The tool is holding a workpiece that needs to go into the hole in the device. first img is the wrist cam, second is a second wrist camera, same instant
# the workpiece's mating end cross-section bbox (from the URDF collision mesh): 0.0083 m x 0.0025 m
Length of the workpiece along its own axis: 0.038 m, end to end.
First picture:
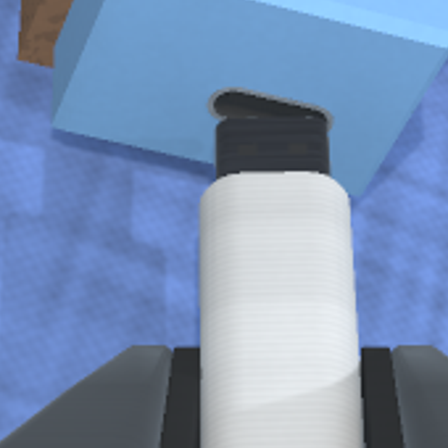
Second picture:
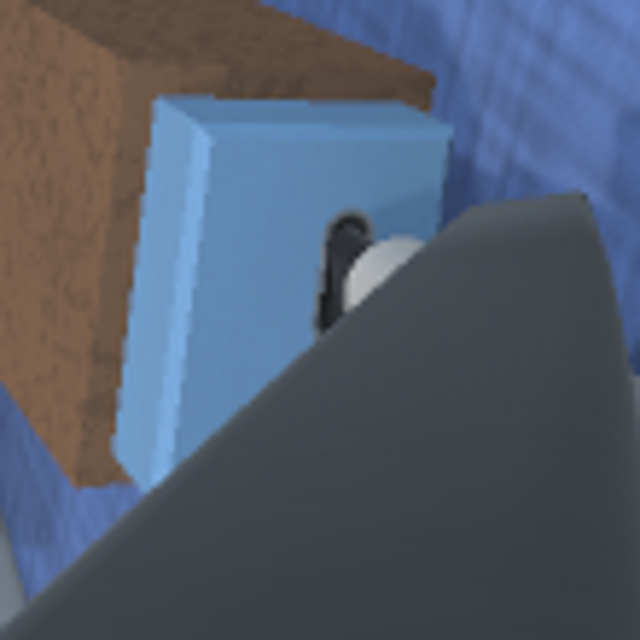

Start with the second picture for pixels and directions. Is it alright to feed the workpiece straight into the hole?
Not yet. Roll the workpiece 21° clockwise, as seen from its back end. Then guide it straight in.
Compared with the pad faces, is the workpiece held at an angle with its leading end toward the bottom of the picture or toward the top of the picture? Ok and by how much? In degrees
Hard to tell from this view: somewhere between 14° up and 50° down. I'd look again from closer, or from another side.
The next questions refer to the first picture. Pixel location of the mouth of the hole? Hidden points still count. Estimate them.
[270, 113]
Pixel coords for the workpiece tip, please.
[271, 126]
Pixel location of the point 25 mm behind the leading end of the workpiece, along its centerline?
[281, 408]
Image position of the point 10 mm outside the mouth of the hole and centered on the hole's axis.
[274, 218]
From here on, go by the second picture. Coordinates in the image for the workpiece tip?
[351, 283]
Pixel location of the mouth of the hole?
[343, 278]
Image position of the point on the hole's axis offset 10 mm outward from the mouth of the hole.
[407, 323]
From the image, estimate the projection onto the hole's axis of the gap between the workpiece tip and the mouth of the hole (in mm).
1.3 mm
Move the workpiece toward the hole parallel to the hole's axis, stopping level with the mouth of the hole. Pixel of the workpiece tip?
[343, 277]
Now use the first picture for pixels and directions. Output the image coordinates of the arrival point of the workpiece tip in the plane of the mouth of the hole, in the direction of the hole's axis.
[271, 113]
